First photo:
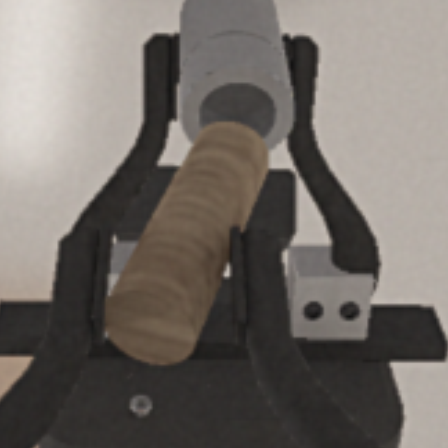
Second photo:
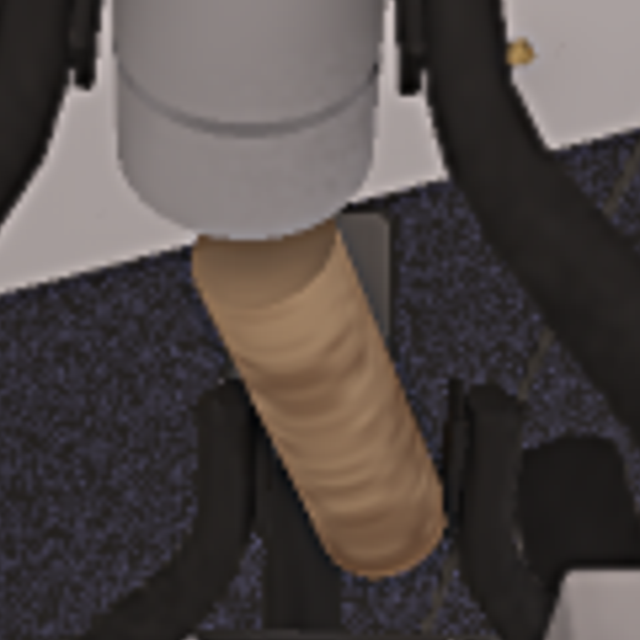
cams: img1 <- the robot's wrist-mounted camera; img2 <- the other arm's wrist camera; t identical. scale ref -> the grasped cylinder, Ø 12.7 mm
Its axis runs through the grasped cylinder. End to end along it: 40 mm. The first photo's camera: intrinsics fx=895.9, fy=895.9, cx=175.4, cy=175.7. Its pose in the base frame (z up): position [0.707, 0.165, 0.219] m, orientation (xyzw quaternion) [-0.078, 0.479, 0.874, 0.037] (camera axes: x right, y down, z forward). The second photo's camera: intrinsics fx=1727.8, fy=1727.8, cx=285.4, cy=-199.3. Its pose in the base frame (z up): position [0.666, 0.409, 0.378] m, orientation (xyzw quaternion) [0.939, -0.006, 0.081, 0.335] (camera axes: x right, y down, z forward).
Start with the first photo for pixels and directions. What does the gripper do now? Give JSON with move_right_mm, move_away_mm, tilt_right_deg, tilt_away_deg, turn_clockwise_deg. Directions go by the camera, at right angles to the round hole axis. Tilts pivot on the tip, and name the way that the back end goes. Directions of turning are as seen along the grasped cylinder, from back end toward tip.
{"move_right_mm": 1.5, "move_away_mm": 1.6, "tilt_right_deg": 18, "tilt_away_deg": 3, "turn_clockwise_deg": 0}
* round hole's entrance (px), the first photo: [237, 116]
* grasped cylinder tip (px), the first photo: [231, 154]
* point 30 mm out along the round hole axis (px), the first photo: [247, 227]
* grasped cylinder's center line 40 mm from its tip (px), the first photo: [148, 326]
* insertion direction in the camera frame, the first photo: [0.00, -0.60, 0.80]
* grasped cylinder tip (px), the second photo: [262, 246]
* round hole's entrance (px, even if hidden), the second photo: [245, 143]
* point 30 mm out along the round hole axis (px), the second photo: [239, 384]
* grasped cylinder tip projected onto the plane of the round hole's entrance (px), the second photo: [266, 131]
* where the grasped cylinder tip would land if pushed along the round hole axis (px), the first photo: [228, 109]
